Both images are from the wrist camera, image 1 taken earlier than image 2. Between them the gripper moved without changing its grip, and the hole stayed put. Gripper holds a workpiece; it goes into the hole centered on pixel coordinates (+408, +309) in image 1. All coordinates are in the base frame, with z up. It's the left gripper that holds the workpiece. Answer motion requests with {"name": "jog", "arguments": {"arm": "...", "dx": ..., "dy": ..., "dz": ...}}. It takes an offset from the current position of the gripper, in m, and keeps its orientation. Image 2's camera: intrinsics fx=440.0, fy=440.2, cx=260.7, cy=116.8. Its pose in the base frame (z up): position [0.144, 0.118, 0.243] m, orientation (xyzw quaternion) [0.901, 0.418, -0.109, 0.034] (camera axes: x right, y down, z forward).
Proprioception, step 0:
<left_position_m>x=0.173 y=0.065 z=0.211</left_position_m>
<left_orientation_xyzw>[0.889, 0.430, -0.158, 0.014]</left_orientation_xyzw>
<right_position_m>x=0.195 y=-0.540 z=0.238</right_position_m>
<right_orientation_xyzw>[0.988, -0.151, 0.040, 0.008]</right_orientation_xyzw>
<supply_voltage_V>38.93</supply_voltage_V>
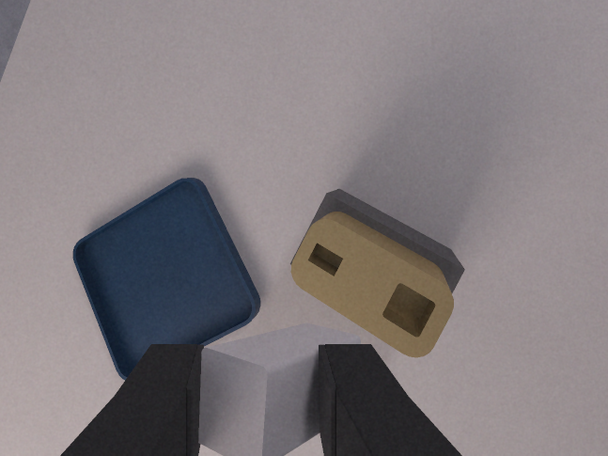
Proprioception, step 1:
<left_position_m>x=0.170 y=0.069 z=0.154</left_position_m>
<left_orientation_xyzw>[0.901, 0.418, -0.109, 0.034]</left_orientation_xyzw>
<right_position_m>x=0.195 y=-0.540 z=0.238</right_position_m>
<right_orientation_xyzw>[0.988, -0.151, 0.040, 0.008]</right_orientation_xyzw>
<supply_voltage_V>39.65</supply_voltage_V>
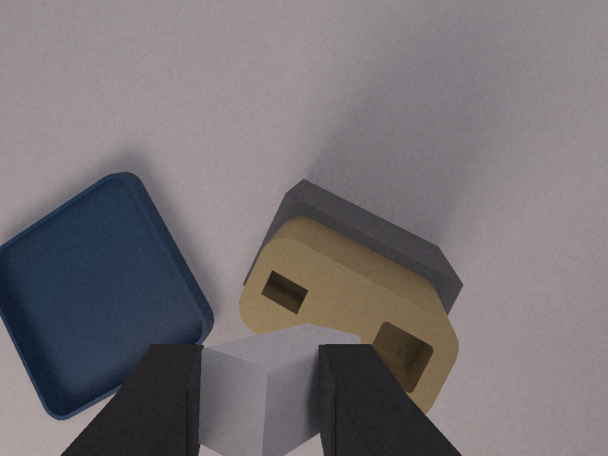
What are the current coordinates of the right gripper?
x=0.195 y=-0.540 z=0.238

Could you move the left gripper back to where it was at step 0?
{"name": "jog", "arguments": {"arm": "left", "dx": 0.003, "dy": -0.004, "dz": 0.057}}
